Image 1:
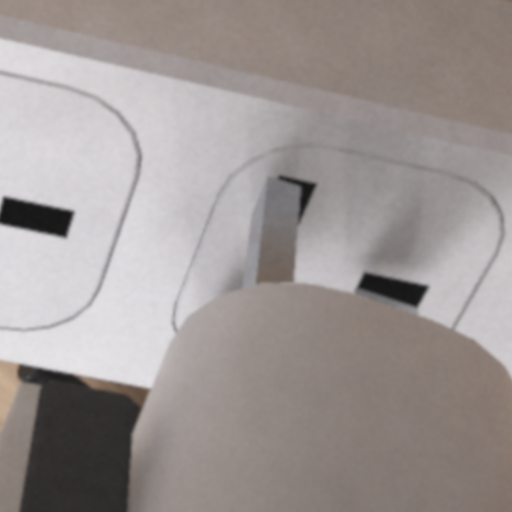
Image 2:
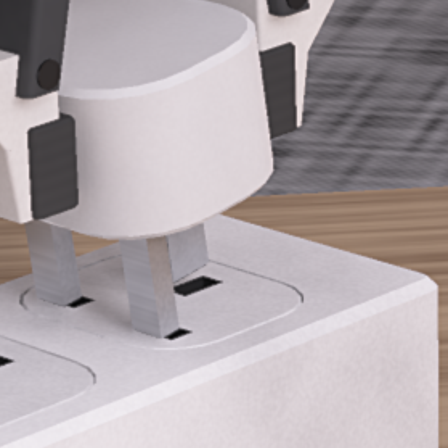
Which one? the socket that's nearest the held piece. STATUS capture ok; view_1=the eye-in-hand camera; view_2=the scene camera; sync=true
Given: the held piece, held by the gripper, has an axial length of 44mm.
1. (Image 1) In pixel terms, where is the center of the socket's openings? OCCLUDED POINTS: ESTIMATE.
[333, 279]

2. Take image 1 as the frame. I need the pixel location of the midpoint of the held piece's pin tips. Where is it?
[322, 286]

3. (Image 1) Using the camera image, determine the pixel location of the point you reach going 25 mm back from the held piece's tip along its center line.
[315, 495]

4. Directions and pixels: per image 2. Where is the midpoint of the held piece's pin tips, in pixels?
[150, 291]

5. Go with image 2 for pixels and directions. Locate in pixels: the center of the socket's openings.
[160, 298]

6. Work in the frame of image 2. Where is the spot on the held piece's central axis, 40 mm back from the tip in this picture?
[114, 57]

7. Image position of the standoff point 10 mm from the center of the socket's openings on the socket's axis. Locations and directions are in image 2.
[158, 238]

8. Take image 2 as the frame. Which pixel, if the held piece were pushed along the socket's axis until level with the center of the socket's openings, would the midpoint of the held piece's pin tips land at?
[150, 301]

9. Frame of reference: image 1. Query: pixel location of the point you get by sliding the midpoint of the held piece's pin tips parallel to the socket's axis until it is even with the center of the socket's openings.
[320, 274]

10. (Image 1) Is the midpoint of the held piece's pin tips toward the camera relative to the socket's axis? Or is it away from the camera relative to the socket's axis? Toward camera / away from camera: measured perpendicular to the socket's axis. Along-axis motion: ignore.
Toward

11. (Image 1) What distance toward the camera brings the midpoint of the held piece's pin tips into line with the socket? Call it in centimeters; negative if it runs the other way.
-0.11

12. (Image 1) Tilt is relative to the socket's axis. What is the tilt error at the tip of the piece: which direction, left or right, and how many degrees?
Right, 7°

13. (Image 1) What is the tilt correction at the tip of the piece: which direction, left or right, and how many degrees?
Left, 7°

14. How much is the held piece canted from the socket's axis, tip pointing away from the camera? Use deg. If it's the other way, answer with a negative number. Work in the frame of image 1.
3

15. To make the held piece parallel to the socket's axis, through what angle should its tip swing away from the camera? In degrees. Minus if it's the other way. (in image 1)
-3

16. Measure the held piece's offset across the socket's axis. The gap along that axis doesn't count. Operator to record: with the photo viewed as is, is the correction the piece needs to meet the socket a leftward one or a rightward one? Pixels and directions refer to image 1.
Rightward

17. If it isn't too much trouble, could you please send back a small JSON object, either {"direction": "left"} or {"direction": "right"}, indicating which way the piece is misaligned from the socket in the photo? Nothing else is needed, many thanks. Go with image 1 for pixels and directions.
{"direction": "left"}
